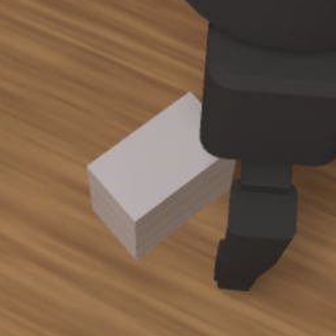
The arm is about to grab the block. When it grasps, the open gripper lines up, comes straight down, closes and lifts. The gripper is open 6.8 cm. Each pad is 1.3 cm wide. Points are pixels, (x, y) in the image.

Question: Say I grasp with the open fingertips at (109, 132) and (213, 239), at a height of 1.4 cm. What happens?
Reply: It's held firmly, and lifts cleanly.
